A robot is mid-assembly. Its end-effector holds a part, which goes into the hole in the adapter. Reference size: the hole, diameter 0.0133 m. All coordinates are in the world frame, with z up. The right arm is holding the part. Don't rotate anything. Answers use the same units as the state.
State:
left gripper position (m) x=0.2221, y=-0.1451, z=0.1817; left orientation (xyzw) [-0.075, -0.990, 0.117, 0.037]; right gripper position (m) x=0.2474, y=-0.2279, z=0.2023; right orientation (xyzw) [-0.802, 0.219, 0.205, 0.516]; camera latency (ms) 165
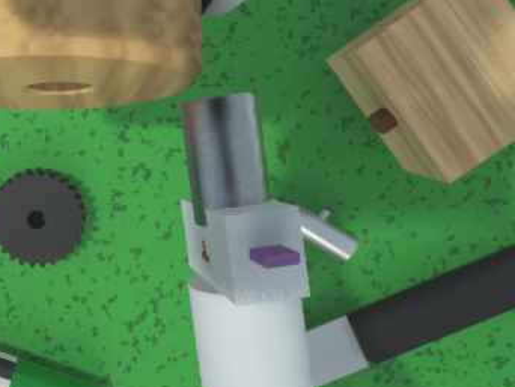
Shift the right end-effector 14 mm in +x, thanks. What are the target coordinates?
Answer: x=0.2614, y=-0.2279, z=0.2023
